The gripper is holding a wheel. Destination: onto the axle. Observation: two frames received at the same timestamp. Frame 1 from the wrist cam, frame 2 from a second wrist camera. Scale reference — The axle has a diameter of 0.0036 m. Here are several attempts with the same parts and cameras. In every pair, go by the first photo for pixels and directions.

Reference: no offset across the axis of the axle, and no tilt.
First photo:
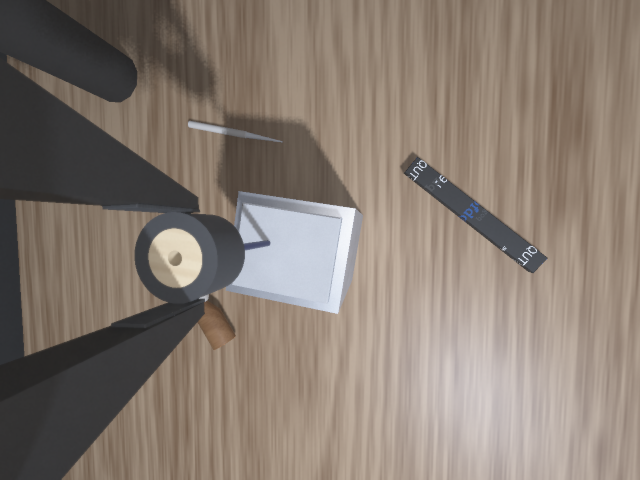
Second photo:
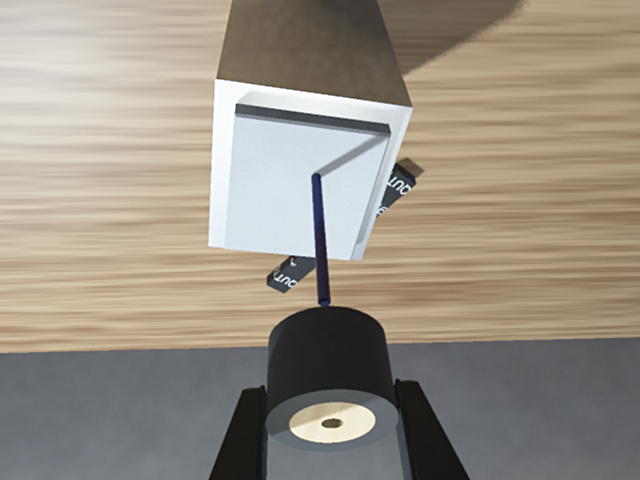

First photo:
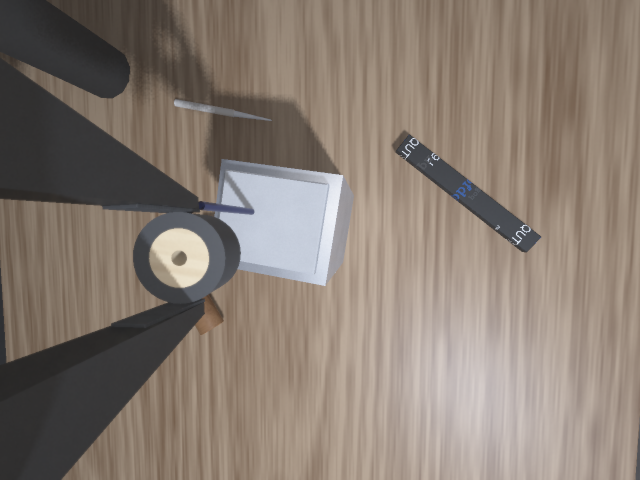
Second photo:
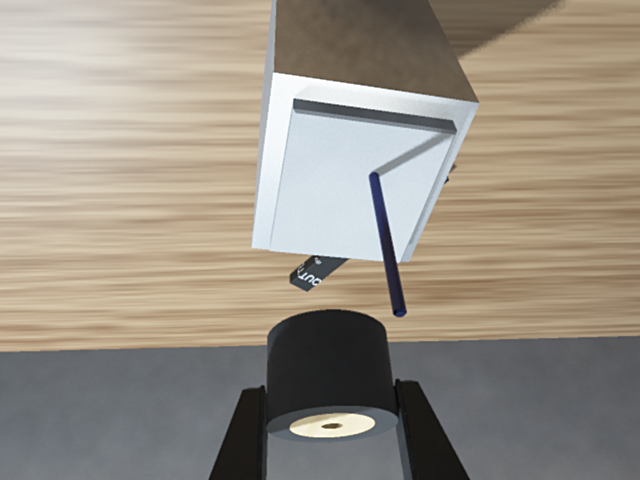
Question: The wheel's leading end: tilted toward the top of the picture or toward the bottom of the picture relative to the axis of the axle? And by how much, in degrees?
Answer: 0.3 degrees down

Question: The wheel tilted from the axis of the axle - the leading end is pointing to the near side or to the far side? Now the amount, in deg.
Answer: 9.9 degrees to the far side

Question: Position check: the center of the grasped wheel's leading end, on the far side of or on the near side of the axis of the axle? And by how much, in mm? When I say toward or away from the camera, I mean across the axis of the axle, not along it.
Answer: 2.6 mm to the near side

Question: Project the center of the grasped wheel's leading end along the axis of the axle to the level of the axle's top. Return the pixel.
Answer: (207, 252)

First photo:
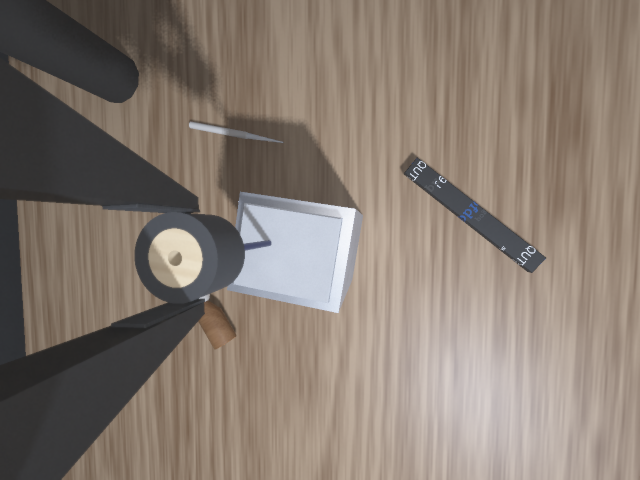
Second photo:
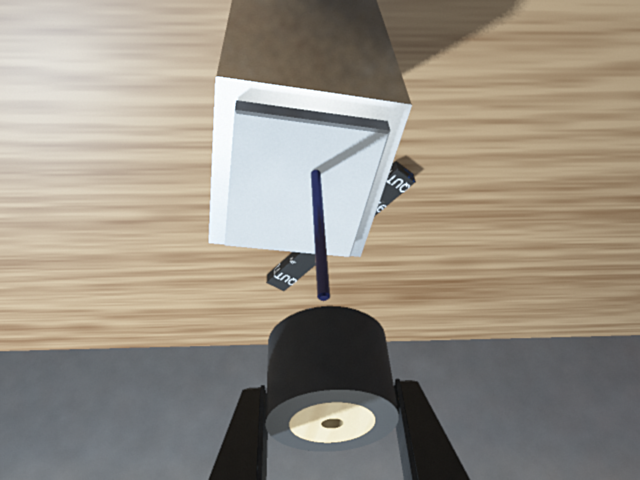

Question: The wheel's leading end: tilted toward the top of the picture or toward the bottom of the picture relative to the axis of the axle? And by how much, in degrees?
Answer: 0.0 degrees

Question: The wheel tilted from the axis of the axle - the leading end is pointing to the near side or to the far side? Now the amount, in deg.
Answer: 0.1 degrees to the far side

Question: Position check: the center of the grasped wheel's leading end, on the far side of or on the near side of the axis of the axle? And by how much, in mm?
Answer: 0.1 mm to the far side

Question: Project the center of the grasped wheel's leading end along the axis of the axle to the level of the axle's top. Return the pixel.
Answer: (226, 250)

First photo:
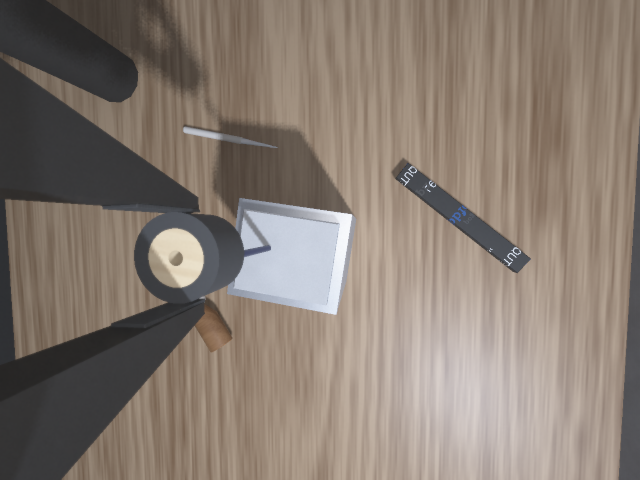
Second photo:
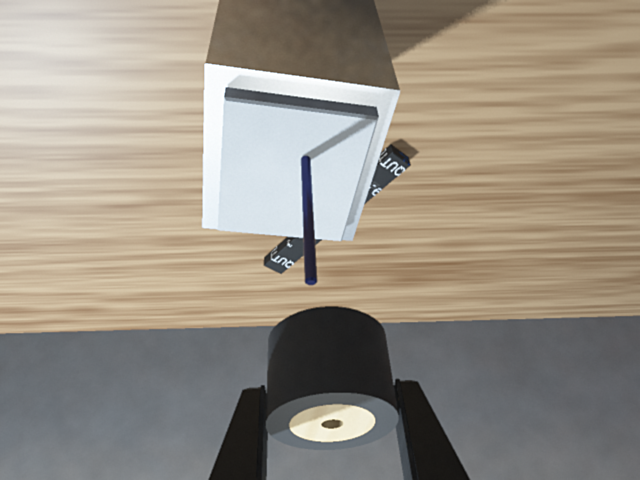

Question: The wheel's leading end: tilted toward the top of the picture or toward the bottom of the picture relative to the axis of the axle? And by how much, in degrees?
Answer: 0.0 degrees

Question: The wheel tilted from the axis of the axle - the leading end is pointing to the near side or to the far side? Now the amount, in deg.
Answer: 0.0 degrees

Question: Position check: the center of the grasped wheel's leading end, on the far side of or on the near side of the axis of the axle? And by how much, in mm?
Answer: 0.5 mm to the far side

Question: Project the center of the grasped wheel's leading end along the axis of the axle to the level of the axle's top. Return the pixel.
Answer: (229, 249)

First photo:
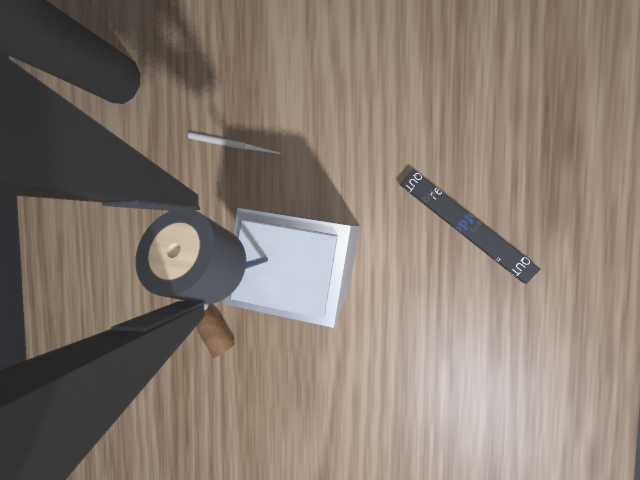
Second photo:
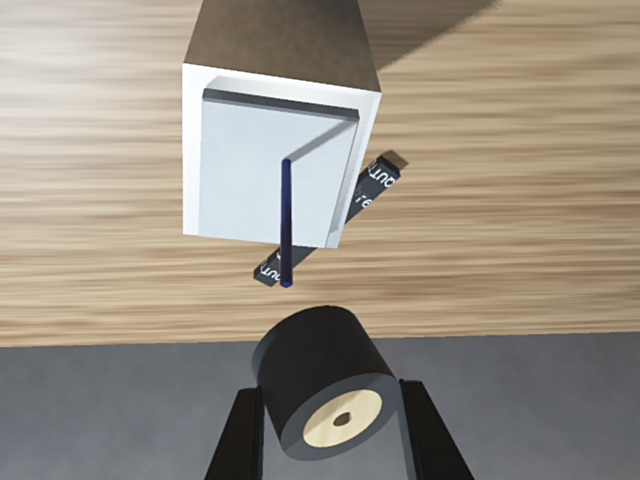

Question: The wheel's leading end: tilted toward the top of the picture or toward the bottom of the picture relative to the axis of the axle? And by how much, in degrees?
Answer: 21.0 degrees down

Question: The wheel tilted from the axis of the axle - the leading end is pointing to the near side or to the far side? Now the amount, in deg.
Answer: 0.0 degrees

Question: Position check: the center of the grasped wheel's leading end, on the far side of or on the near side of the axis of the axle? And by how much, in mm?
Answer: 5.7 mm to the near side

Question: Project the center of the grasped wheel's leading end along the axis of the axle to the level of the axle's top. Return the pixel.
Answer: (231, 261)
